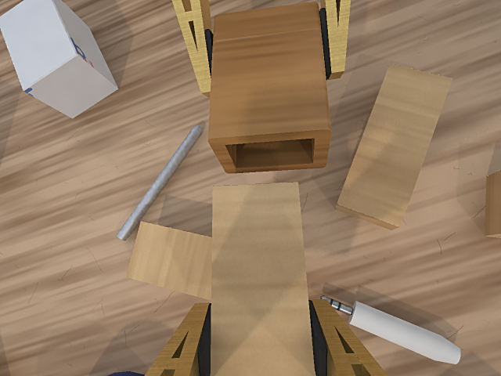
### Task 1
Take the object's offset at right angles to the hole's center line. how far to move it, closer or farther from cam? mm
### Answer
closer, 3.6 mm
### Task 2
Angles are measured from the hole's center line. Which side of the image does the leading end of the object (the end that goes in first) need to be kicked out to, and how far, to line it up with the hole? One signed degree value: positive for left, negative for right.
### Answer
-1.6°
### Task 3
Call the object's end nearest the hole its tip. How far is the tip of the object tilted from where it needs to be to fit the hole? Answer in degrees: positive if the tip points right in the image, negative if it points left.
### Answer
-1.6°
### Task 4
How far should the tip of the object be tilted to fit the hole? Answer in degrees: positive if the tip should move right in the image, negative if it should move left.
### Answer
+1.6°
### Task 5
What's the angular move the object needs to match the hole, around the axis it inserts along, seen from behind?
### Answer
5.2 degrees counterclockwise
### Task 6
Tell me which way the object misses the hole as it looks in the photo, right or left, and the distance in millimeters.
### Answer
Left, 5.2 millimeters
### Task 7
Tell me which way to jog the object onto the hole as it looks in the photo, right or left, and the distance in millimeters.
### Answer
Right, 5.2 millimeters
